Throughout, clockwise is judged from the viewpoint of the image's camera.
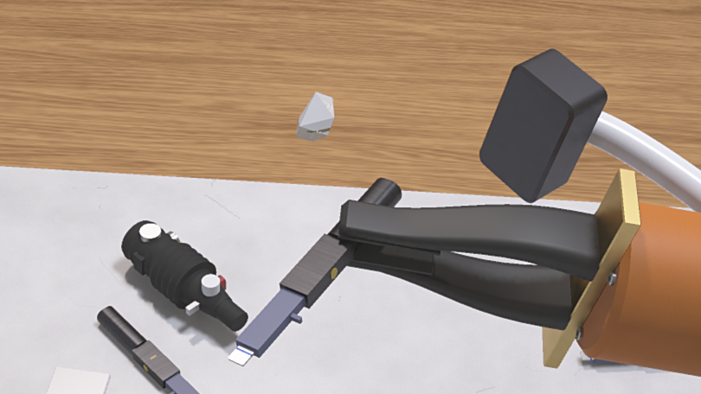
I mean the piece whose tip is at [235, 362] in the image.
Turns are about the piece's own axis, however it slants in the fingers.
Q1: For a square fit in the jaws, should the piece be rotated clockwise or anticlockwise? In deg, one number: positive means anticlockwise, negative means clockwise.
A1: -16.9
